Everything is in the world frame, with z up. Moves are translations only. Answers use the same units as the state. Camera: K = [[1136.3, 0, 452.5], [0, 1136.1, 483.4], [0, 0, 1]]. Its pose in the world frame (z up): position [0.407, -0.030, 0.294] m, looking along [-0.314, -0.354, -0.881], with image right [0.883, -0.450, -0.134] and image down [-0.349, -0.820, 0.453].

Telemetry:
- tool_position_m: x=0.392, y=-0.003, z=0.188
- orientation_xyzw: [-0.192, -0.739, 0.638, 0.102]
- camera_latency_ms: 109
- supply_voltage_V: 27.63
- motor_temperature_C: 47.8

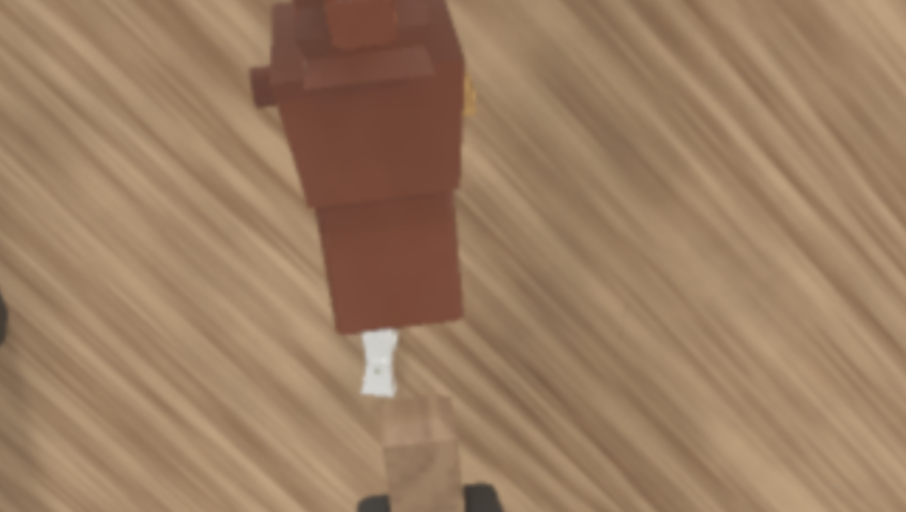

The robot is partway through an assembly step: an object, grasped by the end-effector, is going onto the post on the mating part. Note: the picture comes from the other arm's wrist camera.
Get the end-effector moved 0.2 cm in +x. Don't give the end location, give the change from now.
x=0.002, y=0.000, z=0.000

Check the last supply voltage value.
27.63 V

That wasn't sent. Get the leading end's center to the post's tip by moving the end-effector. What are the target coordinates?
x=0.384, y=-0.019, z=0.179
